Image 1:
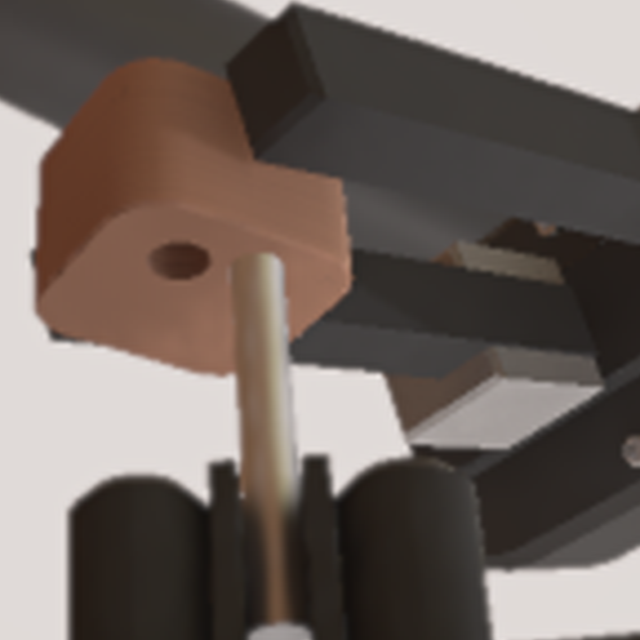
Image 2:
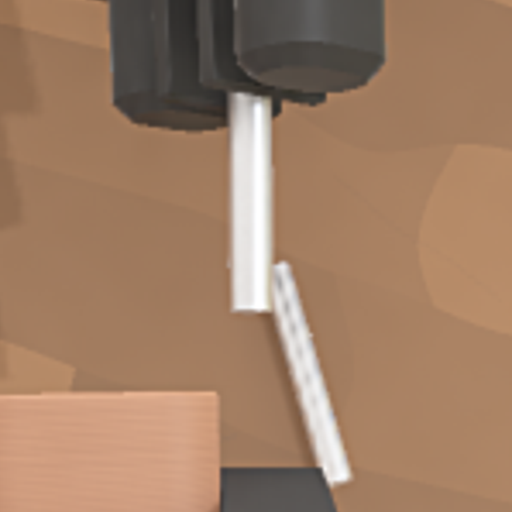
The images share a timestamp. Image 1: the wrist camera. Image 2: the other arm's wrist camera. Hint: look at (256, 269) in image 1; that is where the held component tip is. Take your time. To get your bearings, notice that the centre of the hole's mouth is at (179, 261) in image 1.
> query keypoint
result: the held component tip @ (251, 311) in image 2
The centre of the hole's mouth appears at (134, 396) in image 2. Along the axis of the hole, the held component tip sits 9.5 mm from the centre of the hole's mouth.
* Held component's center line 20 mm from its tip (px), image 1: (268, 457)
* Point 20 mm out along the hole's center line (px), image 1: (184, 432)
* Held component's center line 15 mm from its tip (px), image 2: (250, 180)
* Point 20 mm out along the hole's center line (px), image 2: (129, 220)
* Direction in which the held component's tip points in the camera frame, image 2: [0.01, 1.00, 0.02]
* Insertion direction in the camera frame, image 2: [0.02, 1.00, 0.03]
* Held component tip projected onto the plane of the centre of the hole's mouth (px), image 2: (253, 394)
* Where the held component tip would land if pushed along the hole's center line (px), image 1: (251, 188)
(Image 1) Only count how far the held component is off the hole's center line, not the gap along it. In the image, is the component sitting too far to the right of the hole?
Yes
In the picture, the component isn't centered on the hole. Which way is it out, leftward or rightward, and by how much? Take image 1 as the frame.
Rightward, 7 mm
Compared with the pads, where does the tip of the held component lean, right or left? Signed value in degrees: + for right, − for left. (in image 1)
0
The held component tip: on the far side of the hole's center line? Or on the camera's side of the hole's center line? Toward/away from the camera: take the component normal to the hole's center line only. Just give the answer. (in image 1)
Camera's side
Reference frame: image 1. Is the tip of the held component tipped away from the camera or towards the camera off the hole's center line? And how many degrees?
1° away
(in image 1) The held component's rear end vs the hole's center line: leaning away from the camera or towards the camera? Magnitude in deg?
1° towards
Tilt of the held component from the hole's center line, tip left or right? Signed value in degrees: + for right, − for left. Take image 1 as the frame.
0
